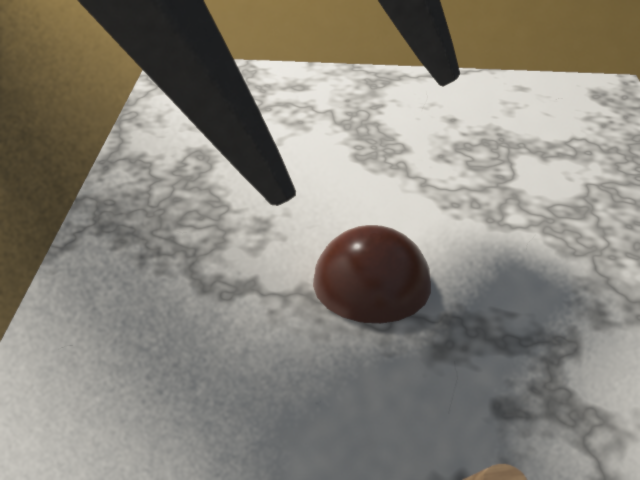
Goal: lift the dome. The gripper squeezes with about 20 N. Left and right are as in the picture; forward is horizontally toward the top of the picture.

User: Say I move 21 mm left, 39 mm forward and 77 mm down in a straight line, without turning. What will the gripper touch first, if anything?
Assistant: The table
